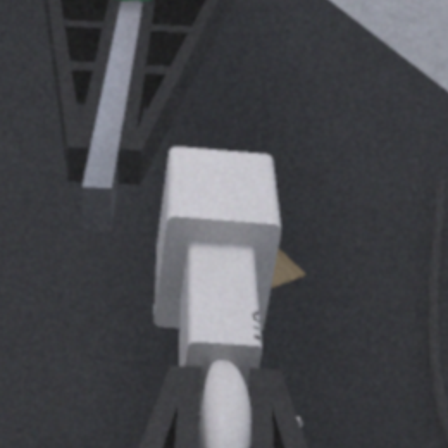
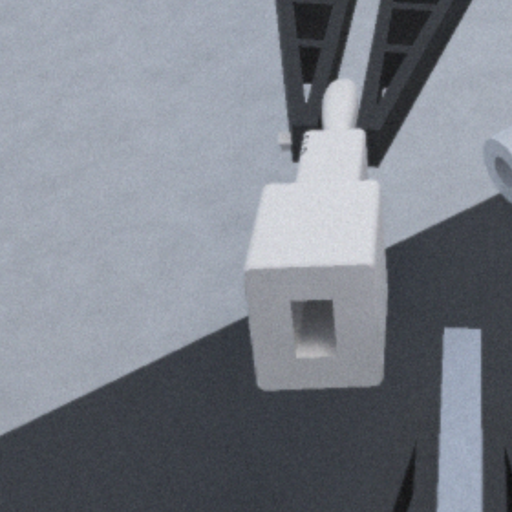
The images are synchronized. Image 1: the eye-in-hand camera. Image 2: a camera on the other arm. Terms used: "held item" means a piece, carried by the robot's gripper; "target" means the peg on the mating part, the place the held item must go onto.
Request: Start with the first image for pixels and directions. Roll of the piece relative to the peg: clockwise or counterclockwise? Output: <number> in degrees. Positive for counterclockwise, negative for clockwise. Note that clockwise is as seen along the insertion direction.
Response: -4

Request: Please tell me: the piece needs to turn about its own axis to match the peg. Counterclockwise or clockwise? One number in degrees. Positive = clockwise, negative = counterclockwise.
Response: -4

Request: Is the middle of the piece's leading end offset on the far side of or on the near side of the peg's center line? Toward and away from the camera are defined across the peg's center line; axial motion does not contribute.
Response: Near side

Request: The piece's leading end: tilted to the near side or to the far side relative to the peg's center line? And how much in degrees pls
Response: 0 degrees

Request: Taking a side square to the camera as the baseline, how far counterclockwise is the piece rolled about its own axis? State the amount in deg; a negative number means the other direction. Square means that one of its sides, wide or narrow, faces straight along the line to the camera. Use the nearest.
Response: -9

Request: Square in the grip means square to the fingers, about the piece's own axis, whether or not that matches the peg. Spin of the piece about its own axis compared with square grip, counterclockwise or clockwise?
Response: Clockwise
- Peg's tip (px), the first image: (96, 209)
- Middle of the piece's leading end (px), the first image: (214, 202)
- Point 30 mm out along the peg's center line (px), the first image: (68, 361)
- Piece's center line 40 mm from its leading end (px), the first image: (221, 420)
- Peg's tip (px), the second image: (461, 354)
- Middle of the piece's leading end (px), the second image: (314, 329)
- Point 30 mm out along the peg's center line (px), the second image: (463, 201)
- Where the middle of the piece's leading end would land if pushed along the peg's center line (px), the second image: (313, 331)
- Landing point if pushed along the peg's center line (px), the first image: (214, 200)

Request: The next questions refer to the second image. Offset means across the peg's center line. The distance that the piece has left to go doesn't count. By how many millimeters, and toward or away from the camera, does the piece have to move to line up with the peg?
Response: 1.5 mm away from the camera.

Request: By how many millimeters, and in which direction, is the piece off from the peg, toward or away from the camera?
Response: 1.5 mm toward the camera

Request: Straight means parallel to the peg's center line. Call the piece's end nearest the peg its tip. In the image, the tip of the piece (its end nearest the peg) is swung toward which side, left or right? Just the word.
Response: right

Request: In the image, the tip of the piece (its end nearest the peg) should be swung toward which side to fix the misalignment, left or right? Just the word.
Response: left
